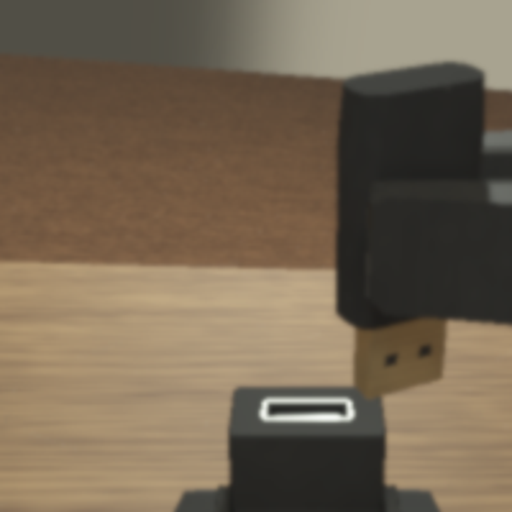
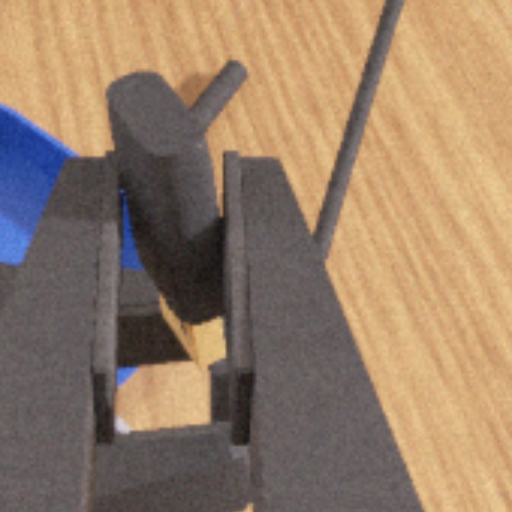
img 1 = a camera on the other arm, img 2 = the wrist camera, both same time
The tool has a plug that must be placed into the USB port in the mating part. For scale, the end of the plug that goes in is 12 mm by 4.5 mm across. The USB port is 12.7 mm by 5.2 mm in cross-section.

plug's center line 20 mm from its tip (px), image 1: (405, 251)
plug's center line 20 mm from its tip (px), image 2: (176, 238)
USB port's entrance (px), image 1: (307, 409)
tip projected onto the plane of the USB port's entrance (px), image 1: (395, 444)
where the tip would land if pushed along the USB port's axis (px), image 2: (195, 378)
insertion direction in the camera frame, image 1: [0.00, 0.88, 0.48]
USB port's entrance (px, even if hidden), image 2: (259, 312)
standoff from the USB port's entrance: 10.0 mm
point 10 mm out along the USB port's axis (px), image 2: (260, 268)
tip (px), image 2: (194, 335)
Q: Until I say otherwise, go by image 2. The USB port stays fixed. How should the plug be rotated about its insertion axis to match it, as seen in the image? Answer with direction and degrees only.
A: clockwise 26 degrees
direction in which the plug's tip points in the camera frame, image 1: [0.00, 0.82, 0.57]
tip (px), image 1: (397, 382)
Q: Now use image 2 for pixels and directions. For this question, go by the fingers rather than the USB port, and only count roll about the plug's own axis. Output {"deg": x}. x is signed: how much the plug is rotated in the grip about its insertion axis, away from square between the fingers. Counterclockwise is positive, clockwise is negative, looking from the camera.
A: {"deg": 26}
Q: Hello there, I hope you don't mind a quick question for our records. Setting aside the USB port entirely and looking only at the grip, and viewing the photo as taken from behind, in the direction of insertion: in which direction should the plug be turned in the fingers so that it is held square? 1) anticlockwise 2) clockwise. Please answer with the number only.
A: 2
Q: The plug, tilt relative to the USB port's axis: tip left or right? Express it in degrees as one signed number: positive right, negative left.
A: 6
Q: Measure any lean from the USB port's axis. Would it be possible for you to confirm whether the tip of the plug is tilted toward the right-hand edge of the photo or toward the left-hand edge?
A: It is tilted toward the right-hand edge.
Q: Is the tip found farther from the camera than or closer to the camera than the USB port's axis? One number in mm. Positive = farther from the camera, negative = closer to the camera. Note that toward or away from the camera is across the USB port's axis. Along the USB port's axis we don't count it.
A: -13.0
